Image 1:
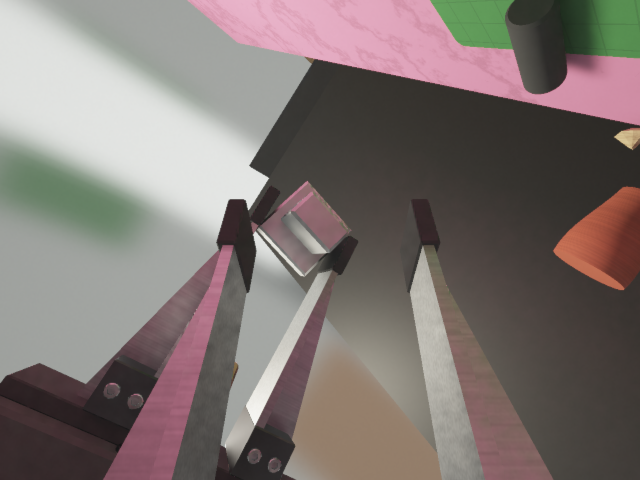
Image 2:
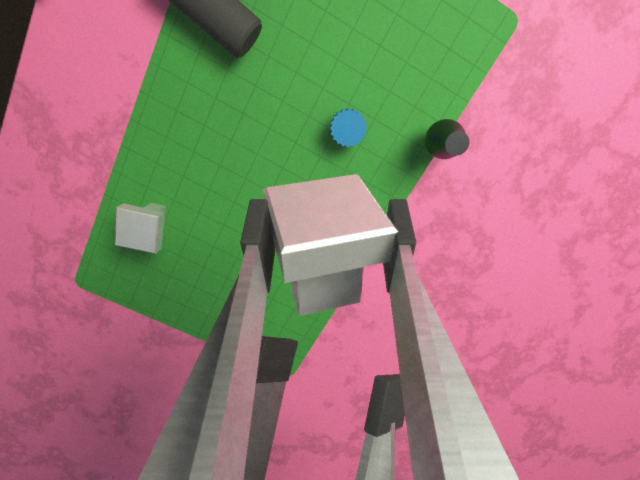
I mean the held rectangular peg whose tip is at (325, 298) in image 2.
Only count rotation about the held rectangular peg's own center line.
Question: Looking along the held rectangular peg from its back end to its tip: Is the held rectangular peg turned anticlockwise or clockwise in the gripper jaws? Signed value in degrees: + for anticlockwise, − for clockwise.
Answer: 16
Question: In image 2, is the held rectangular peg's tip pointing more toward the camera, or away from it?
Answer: Away
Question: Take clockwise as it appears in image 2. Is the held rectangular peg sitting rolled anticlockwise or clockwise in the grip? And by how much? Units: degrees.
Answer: 16° anticlockwise
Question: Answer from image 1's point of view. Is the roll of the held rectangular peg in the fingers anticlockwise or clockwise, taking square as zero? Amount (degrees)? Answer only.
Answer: 16° clockwise
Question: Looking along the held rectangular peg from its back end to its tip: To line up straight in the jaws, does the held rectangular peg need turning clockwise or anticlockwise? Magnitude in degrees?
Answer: 16° clockwise
